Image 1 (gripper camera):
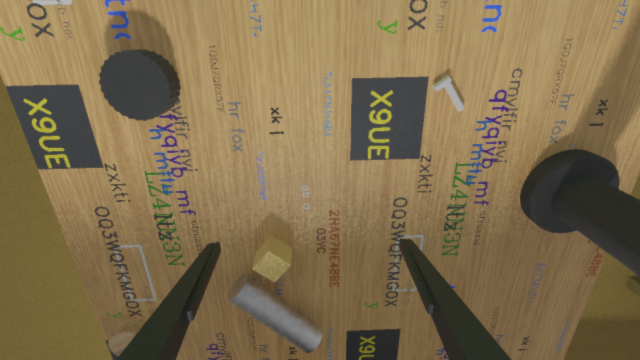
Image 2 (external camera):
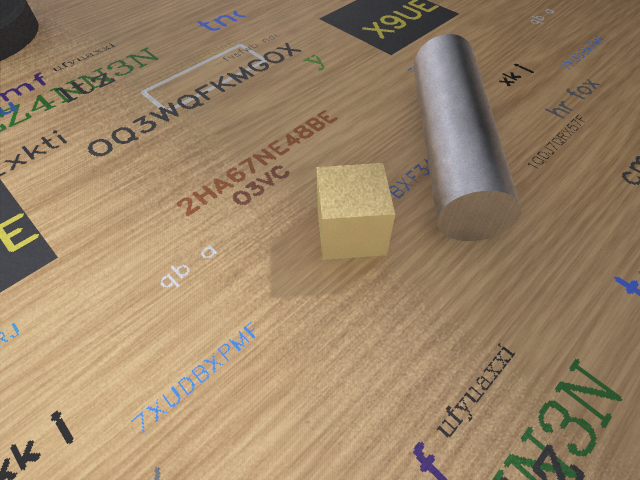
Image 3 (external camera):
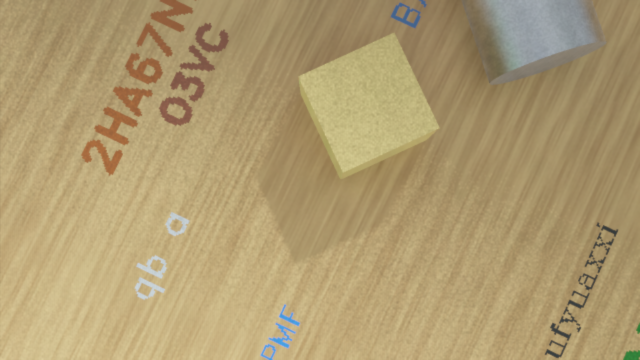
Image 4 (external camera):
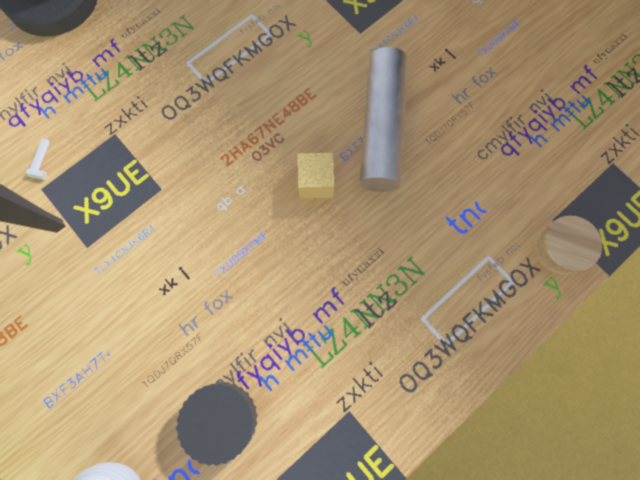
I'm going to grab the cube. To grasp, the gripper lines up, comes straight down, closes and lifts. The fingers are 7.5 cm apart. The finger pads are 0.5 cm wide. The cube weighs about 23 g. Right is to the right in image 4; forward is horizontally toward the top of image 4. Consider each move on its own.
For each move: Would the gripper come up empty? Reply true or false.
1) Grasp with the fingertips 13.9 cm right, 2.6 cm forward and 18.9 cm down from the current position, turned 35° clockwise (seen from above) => true
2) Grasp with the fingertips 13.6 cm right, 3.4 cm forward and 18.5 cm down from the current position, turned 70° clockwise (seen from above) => true
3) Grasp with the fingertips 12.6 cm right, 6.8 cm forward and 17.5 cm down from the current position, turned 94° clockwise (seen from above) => true
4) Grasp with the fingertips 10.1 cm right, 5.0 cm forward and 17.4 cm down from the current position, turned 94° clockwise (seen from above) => true
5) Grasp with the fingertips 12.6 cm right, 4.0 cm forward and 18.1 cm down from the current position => true
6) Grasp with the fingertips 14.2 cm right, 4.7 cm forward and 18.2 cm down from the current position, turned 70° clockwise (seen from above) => true
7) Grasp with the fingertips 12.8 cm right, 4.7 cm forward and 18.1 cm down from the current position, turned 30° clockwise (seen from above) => false
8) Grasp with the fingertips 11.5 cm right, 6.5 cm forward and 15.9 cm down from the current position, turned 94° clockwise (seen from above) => true
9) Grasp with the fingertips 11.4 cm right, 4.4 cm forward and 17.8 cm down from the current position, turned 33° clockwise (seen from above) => true
